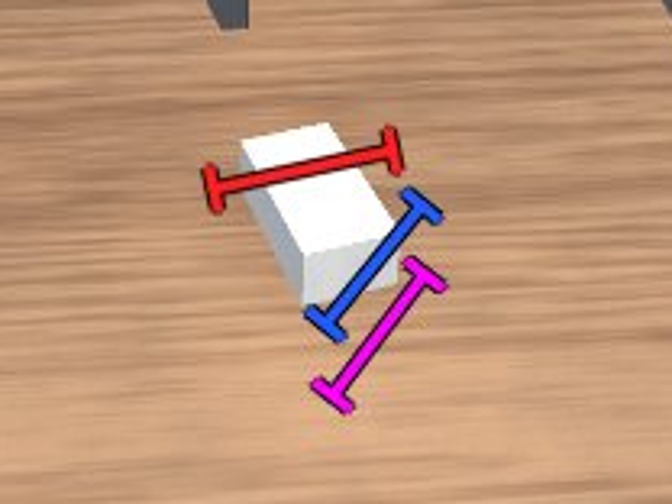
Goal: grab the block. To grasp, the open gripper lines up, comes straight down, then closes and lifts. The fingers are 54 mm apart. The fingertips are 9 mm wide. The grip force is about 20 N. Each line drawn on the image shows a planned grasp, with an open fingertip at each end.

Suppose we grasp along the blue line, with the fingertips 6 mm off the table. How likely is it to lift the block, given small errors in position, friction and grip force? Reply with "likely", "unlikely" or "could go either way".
unlikely
